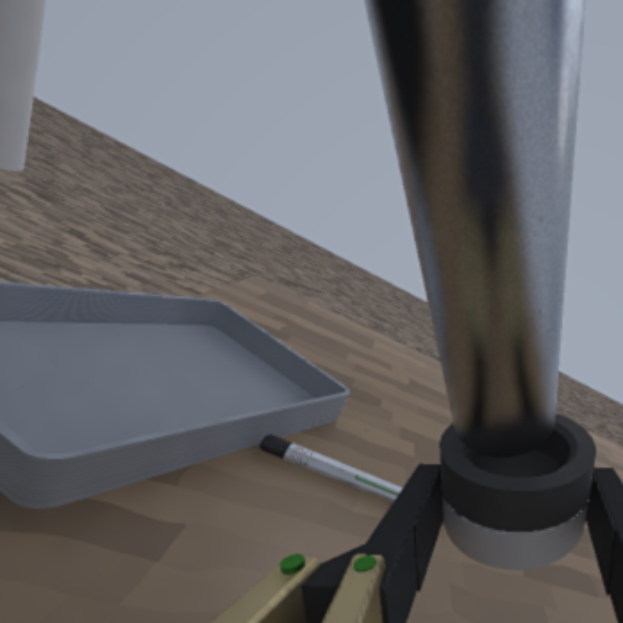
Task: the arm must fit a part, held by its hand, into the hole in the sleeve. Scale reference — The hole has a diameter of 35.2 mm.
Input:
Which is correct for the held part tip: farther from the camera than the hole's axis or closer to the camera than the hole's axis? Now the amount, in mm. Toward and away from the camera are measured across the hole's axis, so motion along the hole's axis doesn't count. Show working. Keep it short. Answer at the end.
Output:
Tip at (504, 416), hole at (518, 440)
Gap along the axis ≈ 6.9 mm
Pushed straight in, it lands at (503, 434)
Its miss has a component of 5.8 px farther from the camera
Scale that way ≈ 1.57 px/mm
Offset = 5.8 / 1.57 = 3.7 mm
Final answer: farther, 3.7 mm
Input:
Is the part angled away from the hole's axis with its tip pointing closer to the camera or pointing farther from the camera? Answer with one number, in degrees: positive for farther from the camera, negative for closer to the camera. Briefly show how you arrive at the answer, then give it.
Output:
If it were straight, the part would be seen about 62° from end-on
It's seen about 43° from end-on
Its back end leans 62 - 43 = 19° closer to the camera, so its tip points farther from the camera
Final answer: 19
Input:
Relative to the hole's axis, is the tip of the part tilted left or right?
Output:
right
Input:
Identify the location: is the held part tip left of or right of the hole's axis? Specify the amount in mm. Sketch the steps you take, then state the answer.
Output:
Tip at (504, 416), hole at (518, 440)
Gap along the axis ≈ 6.9 mm
Pushed straight in, it lands at (503, 434)
Its miss has a component of 14.4 px left
Scale that way ≈ 3.0 px/mm
Offset = 14.4 / 3.0 = 4.8 mm
Final answer: left, 4.8 mm
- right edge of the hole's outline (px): (571, 443)
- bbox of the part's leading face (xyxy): [454, 382, 555, 457]
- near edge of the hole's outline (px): (517, 473)
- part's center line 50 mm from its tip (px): (494, 274)
